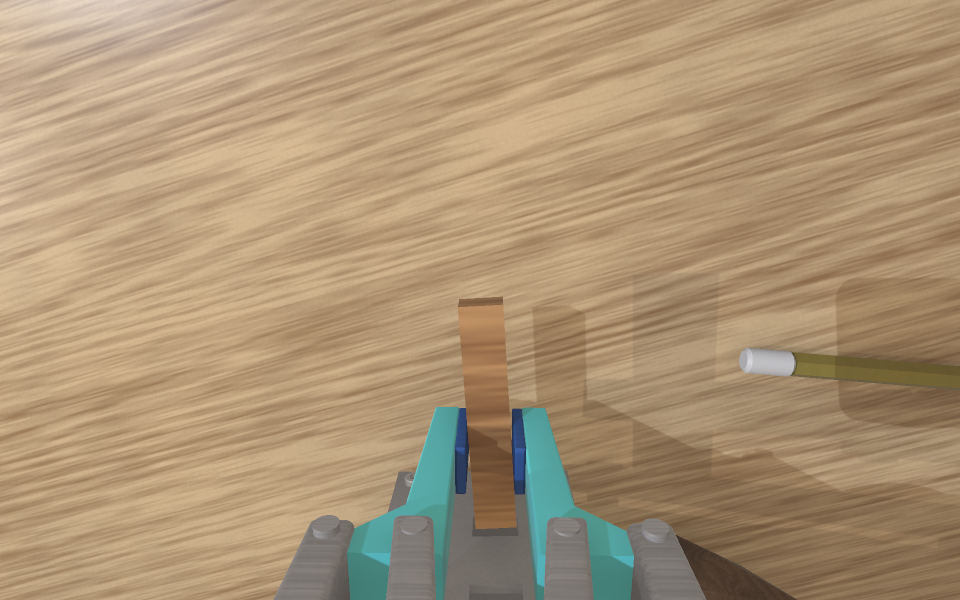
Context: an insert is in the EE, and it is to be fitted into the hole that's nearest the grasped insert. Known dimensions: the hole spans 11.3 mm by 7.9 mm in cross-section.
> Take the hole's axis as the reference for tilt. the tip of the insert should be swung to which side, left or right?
left
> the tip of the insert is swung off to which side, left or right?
right
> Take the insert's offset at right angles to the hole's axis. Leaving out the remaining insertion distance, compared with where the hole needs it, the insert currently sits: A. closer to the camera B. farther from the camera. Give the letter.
A
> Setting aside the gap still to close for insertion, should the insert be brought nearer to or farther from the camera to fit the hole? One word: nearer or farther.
farther
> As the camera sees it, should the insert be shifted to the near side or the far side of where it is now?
the far side
